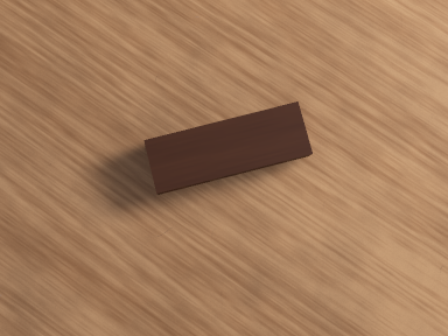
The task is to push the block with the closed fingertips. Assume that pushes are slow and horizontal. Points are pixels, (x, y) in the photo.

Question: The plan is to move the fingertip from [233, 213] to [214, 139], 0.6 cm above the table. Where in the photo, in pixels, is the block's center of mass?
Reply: [227, 148]

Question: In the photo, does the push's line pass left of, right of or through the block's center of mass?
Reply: Left of it

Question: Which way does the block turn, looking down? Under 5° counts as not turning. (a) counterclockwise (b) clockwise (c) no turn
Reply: b
